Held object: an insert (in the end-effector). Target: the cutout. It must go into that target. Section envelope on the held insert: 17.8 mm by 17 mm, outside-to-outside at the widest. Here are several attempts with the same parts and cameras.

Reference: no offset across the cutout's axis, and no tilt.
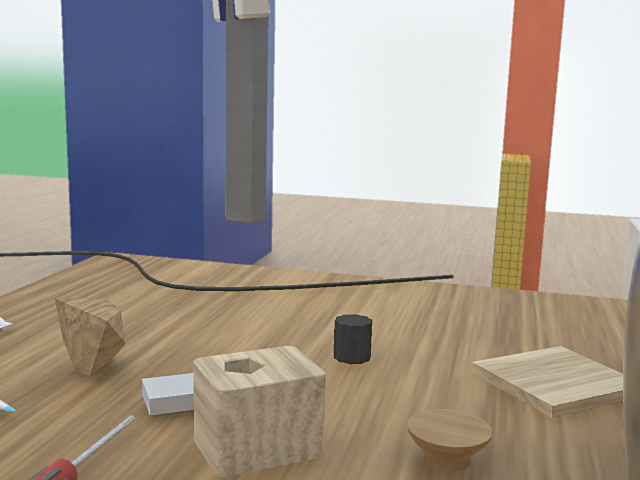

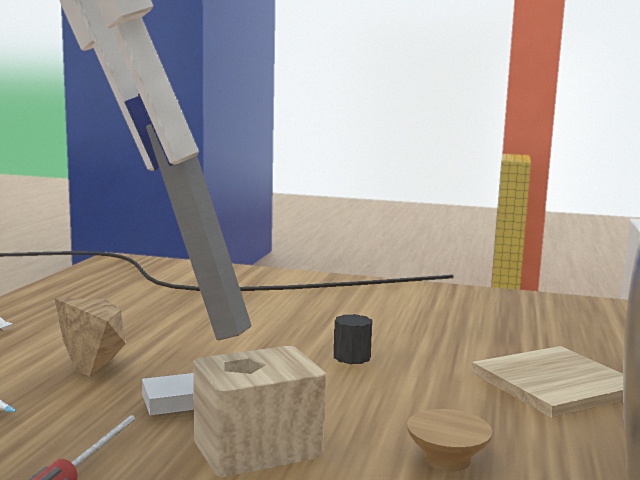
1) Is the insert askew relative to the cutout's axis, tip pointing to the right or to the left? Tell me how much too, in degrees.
Right, 18°

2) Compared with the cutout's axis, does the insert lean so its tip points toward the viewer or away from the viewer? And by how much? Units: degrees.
Toward, 5°

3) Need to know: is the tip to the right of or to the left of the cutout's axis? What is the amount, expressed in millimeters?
Left, 4.5 mm

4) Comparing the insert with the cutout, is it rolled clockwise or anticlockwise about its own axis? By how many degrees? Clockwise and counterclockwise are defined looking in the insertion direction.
Anticlockwise, 1°

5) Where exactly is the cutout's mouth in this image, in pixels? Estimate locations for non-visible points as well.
(242, 365)

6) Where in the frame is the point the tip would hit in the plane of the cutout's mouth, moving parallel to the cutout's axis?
(232, 352)

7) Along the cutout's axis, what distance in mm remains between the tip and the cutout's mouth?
9.6 mm

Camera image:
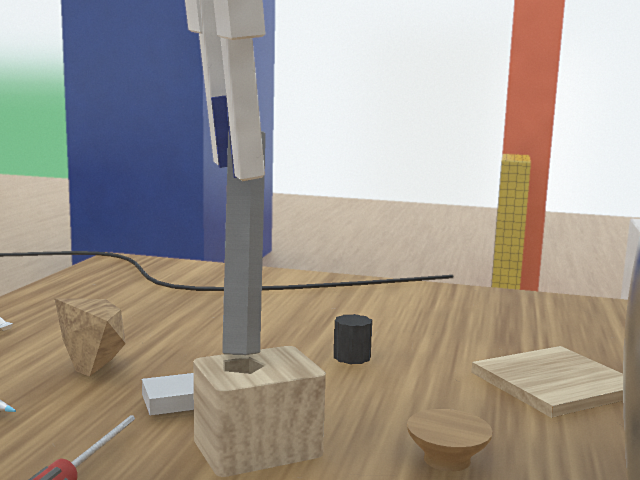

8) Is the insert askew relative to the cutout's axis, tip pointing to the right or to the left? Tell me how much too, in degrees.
Left, 1°

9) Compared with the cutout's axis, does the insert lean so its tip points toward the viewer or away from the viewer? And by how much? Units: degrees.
Toward, 15°

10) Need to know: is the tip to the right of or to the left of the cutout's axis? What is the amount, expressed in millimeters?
Left, 1.5 mm

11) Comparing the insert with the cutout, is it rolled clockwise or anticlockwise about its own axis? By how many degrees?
0°

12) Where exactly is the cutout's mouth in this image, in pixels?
(242, 365)

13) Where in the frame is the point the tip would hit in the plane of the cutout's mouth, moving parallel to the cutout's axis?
(239, 361)

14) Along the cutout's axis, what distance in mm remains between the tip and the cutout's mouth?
3.9 mm

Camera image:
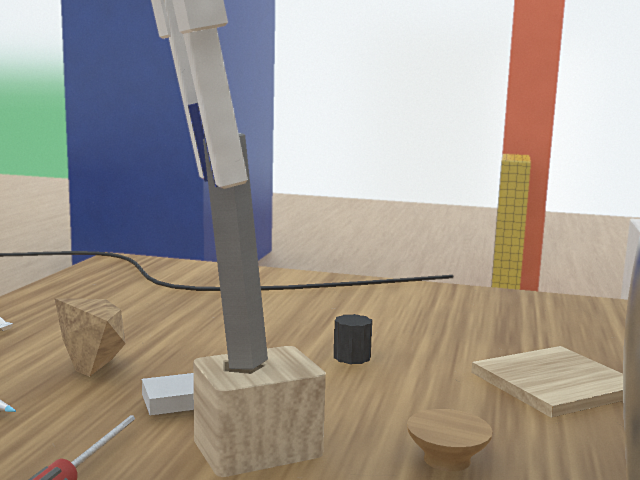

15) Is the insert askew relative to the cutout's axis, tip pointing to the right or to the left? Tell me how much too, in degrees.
Right, 6°

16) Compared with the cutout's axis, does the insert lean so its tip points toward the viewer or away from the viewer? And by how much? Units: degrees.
Away, 1°

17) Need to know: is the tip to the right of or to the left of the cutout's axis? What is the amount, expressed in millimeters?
Right, 1.9 mm

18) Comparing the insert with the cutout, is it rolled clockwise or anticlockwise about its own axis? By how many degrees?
Clockwise, 3°

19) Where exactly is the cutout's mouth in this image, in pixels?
(242, 365)

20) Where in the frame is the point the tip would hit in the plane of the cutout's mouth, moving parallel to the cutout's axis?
(247, 366)

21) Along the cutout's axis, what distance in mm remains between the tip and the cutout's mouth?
1.6 mm

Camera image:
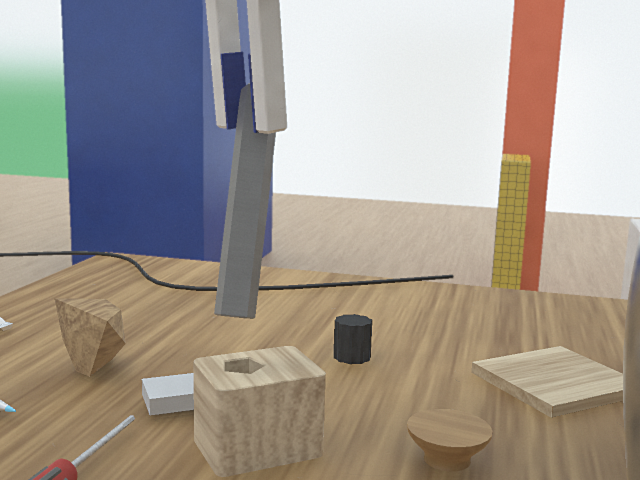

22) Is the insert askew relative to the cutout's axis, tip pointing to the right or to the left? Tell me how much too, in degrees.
Left, 6°

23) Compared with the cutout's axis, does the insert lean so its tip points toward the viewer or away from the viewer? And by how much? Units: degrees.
Toward, 18°

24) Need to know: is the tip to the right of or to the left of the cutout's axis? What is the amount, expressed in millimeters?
Left, 3.7 mm

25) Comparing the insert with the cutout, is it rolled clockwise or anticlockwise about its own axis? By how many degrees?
Anticlockwise, 14°

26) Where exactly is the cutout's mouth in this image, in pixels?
(242, 365)

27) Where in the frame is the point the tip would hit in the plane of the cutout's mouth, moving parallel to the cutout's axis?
(234, 371)

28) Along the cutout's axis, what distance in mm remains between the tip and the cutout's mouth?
24.8 mm

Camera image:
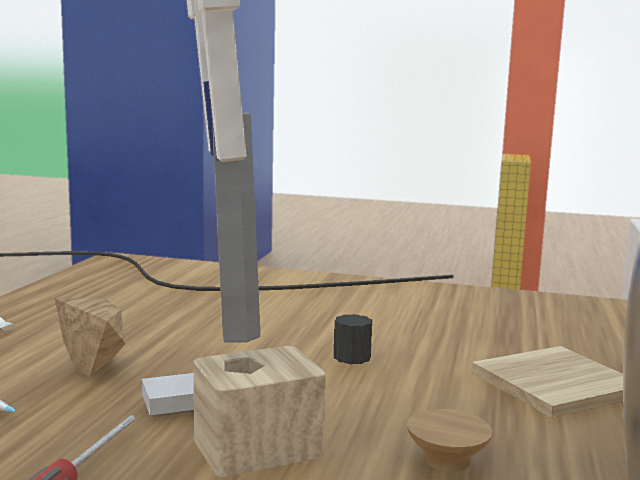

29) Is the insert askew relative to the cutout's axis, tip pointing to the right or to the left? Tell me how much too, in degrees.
Right, 3°

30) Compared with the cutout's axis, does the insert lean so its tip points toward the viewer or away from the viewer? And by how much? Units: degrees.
Toward, 7°

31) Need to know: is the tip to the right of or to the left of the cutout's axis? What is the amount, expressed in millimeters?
Left, 1.3 mm

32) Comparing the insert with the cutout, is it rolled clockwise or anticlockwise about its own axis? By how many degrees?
Anticlockwise, 2°

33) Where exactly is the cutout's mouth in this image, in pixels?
(242, 365)

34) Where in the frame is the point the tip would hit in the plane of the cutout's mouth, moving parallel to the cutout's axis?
(239, 359)

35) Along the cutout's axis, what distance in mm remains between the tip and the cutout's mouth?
9.6 mm

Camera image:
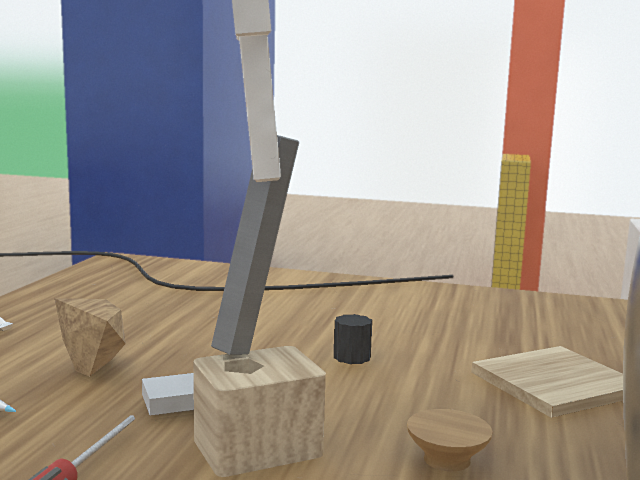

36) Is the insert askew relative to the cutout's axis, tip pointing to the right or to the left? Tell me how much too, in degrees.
Left, 13°

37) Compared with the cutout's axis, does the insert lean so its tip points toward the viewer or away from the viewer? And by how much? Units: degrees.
Toward, 5°

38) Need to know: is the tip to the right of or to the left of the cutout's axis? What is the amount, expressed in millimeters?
Left, 5.8 mm

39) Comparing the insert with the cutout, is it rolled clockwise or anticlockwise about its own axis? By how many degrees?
Clockwise, 20°

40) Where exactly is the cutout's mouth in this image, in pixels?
(242, 365)

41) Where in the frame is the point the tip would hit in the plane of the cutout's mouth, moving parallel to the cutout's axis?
(229, 353)

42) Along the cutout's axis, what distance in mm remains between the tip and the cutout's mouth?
1.8 mm
